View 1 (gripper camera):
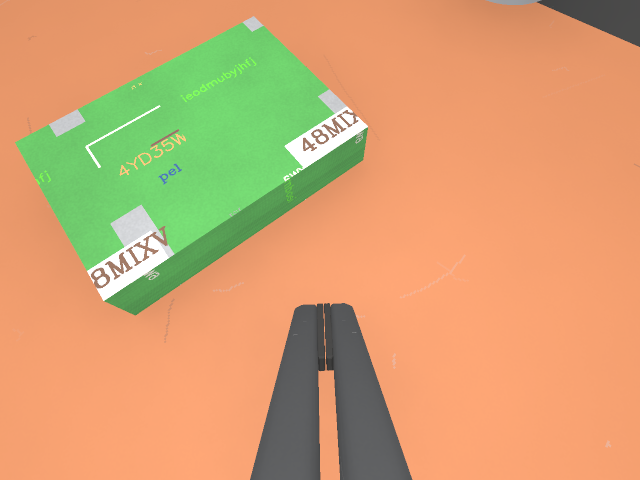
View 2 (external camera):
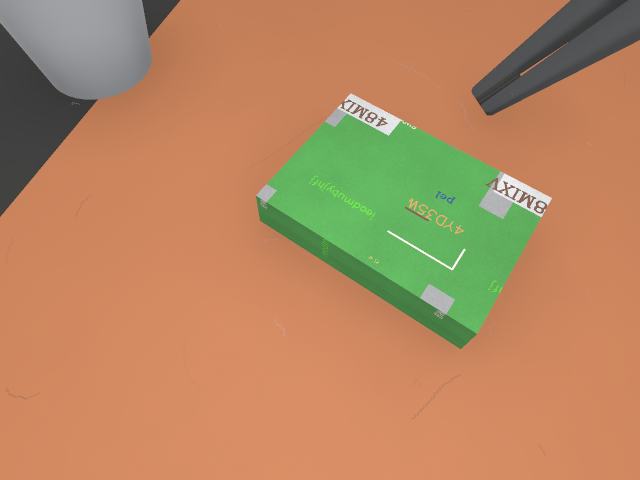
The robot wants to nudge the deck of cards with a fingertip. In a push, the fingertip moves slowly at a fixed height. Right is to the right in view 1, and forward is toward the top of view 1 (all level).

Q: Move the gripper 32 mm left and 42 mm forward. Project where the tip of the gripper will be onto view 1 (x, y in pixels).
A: [228, 184]

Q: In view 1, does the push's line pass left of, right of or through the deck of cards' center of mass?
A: Through it

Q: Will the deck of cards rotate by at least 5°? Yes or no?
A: No

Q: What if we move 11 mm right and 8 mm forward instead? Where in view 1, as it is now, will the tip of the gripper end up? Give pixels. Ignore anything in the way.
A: [361, 282]

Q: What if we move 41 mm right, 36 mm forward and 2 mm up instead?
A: [451, 194]

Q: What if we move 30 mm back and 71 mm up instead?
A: [318, 465]

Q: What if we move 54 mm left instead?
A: [137, 310]
